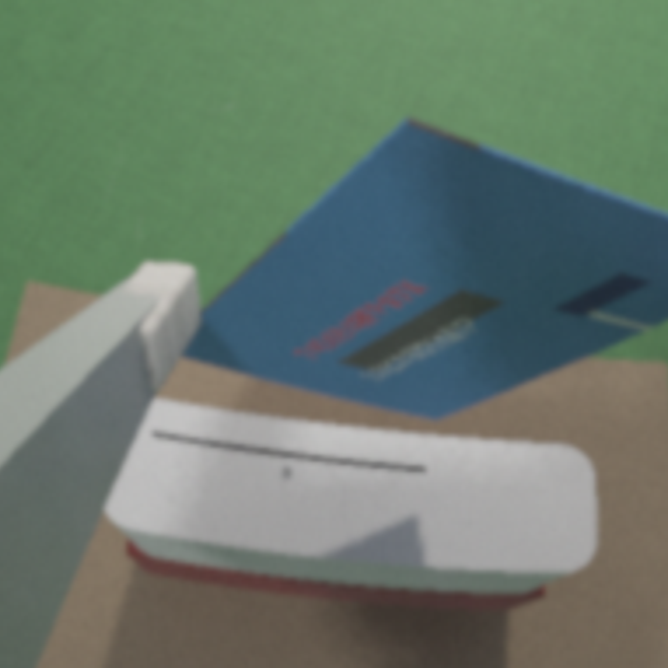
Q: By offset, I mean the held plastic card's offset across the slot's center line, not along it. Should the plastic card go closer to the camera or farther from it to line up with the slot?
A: Closer

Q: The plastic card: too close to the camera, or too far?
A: Too far

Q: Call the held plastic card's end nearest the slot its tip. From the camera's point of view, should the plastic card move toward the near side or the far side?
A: Toward the near side.

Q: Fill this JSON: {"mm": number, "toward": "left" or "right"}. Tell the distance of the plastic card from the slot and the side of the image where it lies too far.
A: {"mm": 2, "toward": "right"}

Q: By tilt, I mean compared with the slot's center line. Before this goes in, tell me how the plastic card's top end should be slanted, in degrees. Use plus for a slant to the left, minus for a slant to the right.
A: +22°

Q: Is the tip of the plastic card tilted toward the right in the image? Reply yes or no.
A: no

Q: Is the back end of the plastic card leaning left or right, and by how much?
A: Right, 22°

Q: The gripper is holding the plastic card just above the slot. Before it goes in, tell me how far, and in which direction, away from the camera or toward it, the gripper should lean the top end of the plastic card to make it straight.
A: 2 degrees, away from the camera
